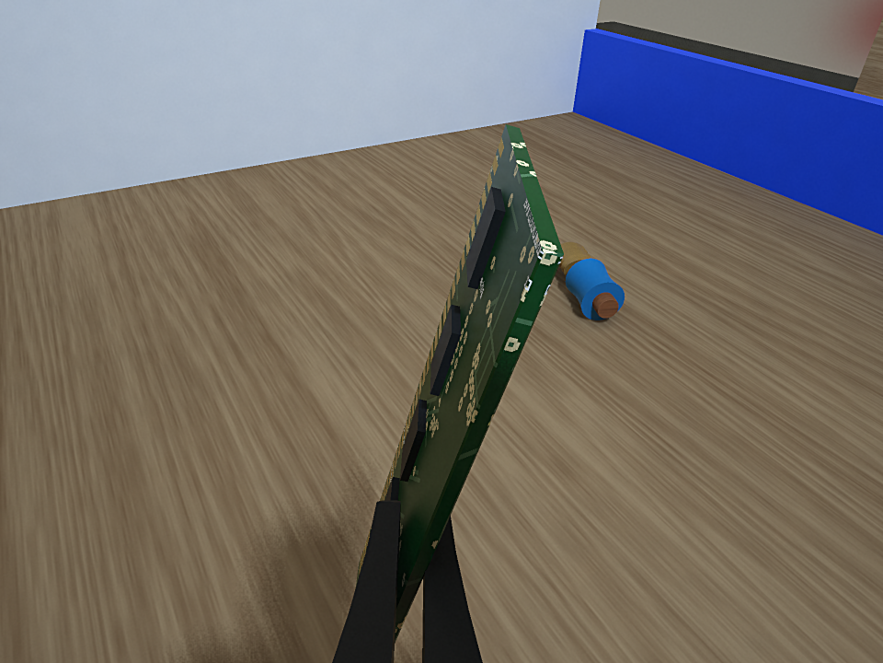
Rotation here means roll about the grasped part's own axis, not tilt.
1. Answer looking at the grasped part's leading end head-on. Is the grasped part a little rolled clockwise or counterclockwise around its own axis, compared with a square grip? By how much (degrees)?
13° counterclockwise
